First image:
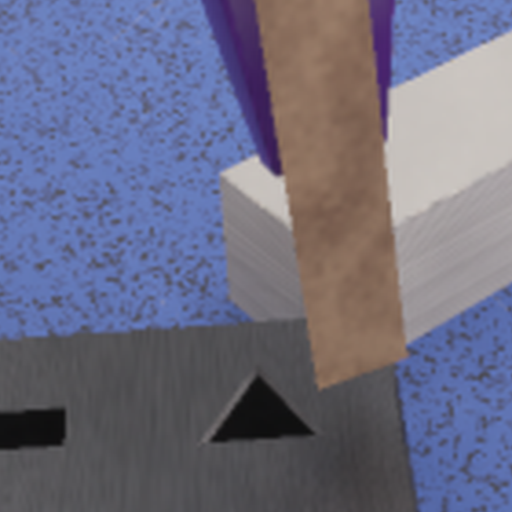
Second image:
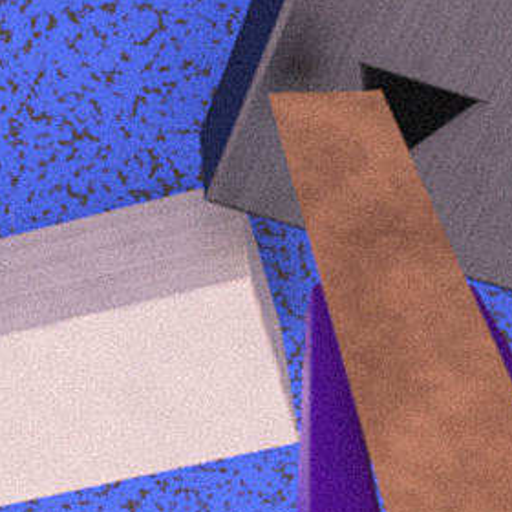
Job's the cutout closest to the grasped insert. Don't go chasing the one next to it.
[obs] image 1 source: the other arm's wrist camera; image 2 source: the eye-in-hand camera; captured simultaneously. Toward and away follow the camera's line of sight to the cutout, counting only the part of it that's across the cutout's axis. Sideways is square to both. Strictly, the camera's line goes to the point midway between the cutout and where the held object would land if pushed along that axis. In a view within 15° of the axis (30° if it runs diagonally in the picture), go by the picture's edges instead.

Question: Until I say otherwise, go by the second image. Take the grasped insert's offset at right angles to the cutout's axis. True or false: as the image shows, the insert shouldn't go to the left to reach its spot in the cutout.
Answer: True

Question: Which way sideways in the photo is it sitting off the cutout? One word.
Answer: left

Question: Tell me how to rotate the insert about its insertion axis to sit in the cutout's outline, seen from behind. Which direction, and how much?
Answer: Clockwise, 18 degrees

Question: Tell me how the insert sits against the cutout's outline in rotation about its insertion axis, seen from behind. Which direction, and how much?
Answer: Counterclockwise, 18 degrees

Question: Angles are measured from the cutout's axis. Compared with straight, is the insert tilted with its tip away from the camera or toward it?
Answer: It's tilted with its tip toward the camera.

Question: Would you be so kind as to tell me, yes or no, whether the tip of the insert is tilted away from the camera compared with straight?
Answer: No

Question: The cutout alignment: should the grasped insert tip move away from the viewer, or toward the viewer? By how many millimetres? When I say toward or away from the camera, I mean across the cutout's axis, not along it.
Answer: 12.7 mm away
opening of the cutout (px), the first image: x=260, y=413
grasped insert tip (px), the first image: x=352, y=358
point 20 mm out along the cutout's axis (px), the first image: x=255, y=342
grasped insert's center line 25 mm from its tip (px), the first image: x=337, y=255
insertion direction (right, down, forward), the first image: [0.02, 0.70, 0.71]
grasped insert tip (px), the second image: x=321, y=119
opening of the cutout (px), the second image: x=408, y=117
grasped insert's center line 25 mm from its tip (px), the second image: x=351, y=206
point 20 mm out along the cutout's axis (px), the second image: x=432, y=166
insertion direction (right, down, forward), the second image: [0.02, -0.43, 0.90]
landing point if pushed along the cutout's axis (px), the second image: x=311, y=88
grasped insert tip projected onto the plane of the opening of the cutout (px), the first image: x=352, y=405
